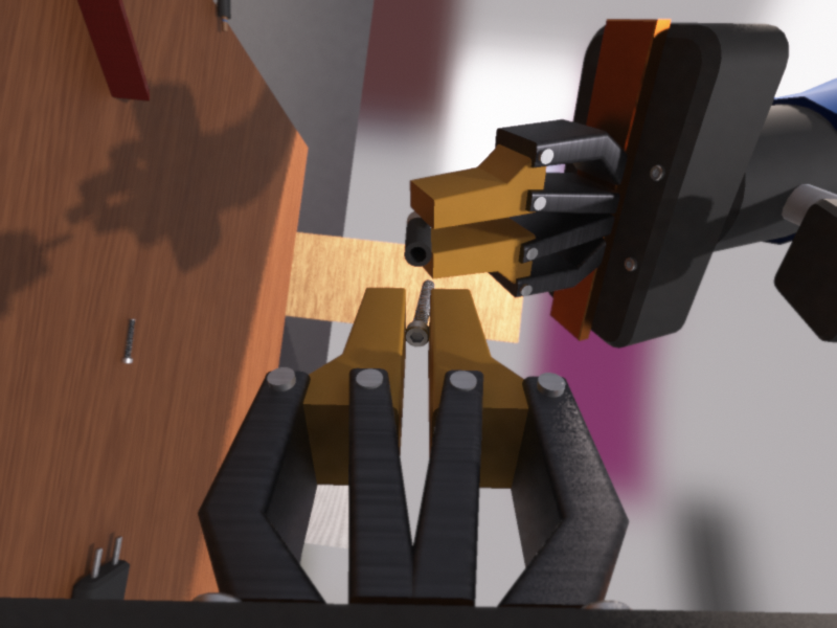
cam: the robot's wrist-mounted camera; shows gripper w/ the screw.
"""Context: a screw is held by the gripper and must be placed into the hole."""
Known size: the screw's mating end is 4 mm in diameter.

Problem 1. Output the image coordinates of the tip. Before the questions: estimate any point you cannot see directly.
[428, 285]
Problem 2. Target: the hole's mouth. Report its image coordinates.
[417, 254]
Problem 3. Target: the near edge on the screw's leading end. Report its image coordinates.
[428, 279]
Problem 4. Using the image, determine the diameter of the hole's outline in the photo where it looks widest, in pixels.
17 px
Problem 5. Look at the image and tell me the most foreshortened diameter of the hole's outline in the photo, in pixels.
16 px
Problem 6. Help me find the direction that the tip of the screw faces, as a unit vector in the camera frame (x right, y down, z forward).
[0.12, -0.49, 0.86]
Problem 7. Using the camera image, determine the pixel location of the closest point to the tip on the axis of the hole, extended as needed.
[417, 263]
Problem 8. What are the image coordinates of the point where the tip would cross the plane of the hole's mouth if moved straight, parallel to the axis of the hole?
[428, 275]
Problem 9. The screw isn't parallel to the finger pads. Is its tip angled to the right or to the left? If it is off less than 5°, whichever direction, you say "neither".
Right
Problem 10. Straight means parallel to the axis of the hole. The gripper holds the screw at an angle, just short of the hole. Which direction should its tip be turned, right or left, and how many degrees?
Left, 6.2 degrees
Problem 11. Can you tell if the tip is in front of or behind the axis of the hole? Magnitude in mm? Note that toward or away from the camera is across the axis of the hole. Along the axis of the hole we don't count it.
Behind, 7.3 mm
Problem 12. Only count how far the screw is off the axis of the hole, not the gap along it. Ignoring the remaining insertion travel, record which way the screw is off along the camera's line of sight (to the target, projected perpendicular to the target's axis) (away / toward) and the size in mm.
Away, 7.3 mm
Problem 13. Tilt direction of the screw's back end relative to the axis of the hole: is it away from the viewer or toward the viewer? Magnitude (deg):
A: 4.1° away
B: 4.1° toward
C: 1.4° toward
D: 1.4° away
B
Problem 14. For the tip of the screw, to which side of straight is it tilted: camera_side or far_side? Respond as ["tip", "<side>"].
["tip", "far_side"]
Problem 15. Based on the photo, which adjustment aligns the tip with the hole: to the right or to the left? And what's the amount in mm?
Left, 3.3 mm
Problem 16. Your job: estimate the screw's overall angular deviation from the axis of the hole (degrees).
7.4°
